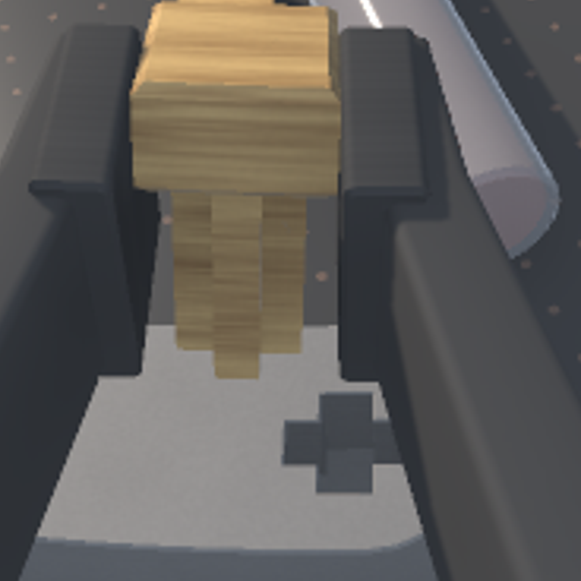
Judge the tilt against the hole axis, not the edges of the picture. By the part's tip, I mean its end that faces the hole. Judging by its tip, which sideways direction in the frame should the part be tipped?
Right

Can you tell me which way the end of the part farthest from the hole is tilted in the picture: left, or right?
Right

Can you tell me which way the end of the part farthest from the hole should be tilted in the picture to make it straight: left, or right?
Left

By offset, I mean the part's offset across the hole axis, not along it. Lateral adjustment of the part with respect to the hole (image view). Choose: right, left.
Right

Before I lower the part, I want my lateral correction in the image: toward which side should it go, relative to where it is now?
The right.

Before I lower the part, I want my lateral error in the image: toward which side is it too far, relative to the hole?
The left.

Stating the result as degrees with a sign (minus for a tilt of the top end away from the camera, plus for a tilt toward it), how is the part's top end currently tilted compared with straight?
-13°

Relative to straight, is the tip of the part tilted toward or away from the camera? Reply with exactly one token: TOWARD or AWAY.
TOWARD

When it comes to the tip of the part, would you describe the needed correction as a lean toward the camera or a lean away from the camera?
Away

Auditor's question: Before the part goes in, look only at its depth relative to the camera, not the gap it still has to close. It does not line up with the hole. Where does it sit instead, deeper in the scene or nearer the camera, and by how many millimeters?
Nearer the camera, 1.3 mm

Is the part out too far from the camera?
No

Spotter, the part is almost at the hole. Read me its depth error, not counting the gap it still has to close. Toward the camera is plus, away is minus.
+1.3 mm
